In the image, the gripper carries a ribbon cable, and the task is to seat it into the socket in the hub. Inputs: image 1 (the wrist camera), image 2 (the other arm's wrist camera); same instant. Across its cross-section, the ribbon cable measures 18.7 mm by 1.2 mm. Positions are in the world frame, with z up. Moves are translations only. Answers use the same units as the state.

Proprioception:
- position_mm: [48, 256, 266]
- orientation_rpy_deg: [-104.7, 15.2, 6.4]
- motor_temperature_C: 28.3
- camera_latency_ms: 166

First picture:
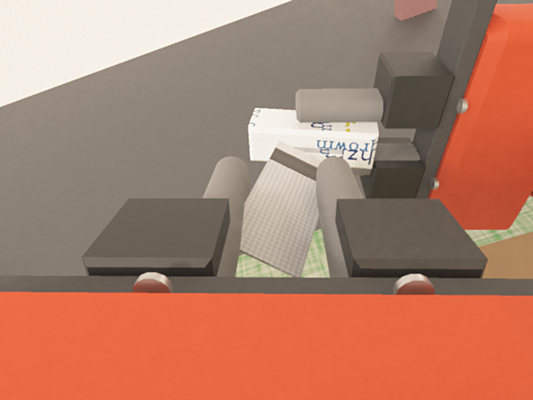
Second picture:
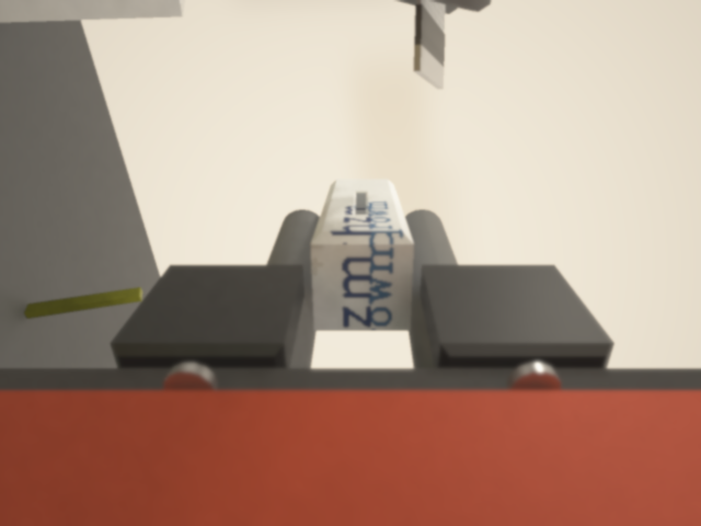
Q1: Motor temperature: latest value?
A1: 28.3 C

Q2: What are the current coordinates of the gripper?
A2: [48, 256, 266]
